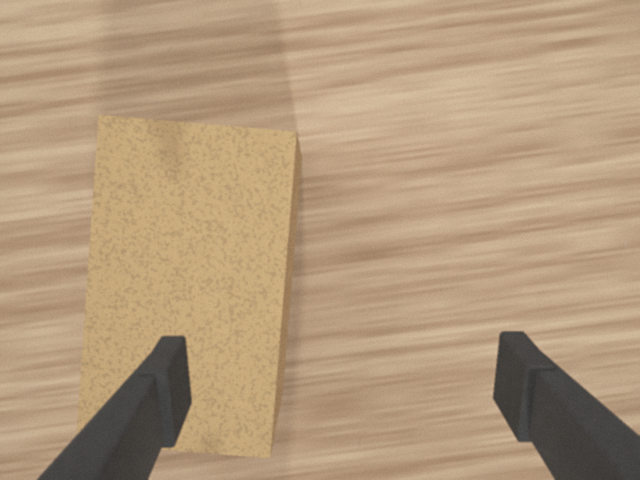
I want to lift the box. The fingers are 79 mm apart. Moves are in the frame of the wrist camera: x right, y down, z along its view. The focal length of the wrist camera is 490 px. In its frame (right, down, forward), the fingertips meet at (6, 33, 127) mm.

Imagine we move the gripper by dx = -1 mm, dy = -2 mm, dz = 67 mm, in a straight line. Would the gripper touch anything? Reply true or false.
true

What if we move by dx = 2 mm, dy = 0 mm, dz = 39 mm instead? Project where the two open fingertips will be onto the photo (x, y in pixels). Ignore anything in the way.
(226, 339) and (459, 335)

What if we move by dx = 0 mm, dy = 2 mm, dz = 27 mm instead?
(212, 354) and (464, 350)

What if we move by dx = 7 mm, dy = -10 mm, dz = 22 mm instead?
(233, 316) and (492, 313)

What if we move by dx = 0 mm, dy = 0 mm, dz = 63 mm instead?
(233, 326) and (436, 323)
